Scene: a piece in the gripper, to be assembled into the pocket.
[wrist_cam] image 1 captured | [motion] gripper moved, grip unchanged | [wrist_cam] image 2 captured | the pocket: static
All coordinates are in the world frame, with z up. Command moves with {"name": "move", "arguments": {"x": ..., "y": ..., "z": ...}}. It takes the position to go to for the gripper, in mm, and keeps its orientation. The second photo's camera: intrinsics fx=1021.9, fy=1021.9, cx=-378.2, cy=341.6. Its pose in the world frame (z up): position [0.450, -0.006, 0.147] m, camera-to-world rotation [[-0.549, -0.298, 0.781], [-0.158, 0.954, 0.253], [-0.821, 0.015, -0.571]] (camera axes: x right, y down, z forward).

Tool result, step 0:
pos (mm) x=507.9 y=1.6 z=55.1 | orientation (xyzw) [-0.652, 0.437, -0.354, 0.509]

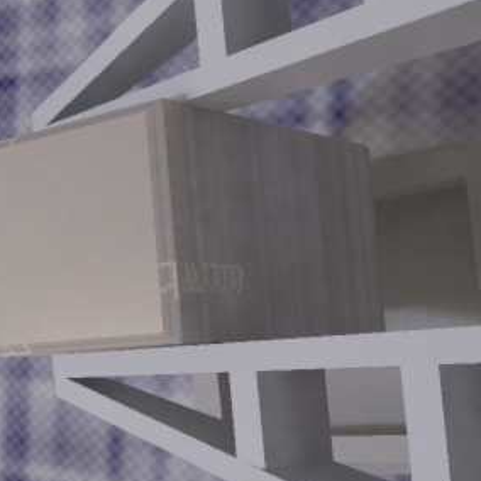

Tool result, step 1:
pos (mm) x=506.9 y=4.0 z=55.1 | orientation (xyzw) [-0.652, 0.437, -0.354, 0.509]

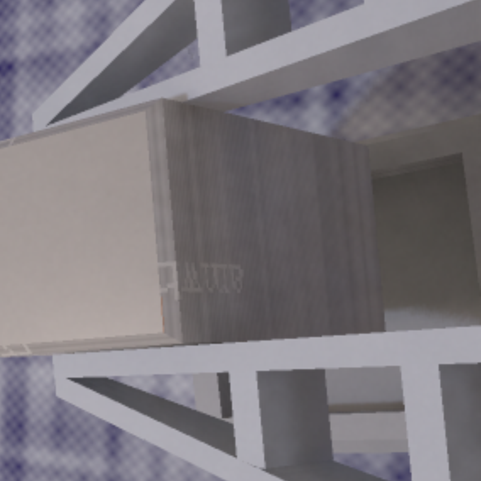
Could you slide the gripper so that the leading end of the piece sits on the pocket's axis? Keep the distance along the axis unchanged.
{"name": "move", "arguments": {"x": 505.0, "y": 8.0, "z": 55.1}}
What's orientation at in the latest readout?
[-0.652, 0.437, -0.354, 0.509]
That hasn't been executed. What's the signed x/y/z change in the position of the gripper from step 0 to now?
x=-1.0 y=2.4 z=0.0
